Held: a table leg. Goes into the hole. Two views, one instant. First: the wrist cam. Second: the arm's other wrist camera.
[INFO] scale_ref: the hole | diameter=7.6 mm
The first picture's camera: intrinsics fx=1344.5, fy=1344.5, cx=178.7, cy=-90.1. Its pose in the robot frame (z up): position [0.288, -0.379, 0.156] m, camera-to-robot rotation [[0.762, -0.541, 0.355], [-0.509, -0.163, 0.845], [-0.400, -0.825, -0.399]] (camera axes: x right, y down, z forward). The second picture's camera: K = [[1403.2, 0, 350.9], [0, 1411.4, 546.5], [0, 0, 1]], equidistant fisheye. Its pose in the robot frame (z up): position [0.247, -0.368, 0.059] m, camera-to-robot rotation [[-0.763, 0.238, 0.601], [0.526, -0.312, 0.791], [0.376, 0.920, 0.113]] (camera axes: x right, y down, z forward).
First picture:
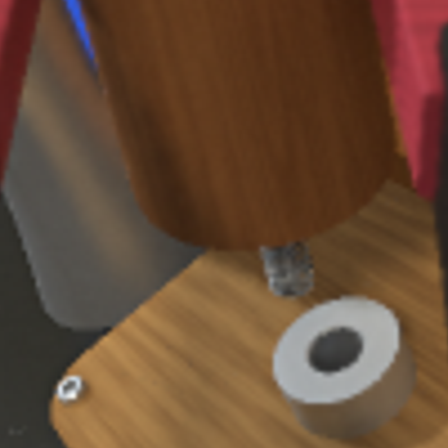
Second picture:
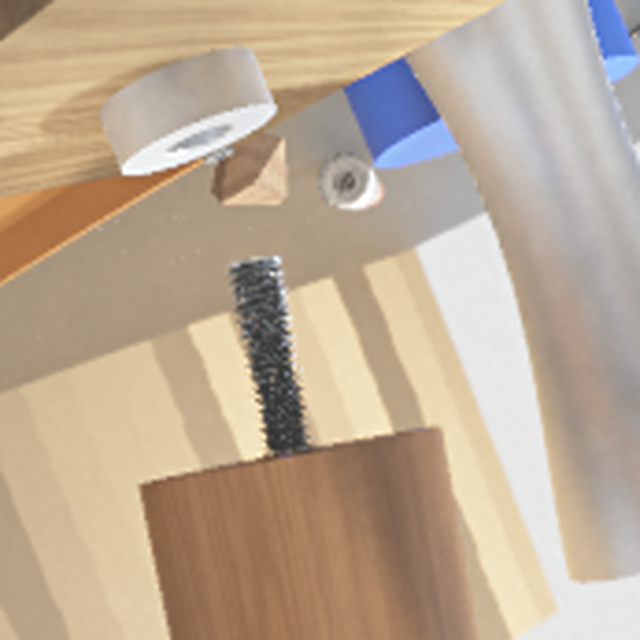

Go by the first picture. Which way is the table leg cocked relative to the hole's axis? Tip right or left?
left

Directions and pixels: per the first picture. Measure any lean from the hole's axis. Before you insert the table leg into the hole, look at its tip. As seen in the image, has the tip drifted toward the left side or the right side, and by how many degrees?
The left side, 10 degrees

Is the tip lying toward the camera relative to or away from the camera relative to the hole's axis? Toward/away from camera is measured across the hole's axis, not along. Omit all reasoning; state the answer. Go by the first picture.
toward

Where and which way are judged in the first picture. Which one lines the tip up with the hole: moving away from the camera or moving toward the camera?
away

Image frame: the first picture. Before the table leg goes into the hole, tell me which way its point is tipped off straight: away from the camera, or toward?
Away

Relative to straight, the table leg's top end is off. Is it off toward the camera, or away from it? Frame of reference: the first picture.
toward
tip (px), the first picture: (292, 282)
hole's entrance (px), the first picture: (335, 348)
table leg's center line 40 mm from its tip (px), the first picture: (230, 20)
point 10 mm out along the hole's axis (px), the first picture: (308, 294)
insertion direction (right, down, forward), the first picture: [0.40, 0.82, 0.40]
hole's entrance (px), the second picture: (199, 140)
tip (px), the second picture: (252, 260)
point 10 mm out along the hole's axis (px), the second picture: (234, 226)
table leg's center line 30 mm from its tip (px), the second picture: (307, 545)
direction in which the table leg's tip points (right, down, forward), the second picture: [-0.19, -0.98, -0.09]
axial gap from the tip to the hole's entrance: 14 mm
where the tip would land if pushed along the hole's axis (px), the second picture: (201, 135)
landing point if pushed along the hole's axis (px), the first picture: (333, 361)

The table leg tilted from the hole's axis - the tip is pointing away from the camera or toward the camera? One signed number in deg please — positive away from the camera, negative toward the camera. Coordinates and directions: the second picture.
1

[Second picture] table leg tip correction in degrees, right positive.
-11

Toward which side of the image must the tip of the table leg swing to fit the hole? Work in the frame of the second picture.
Left
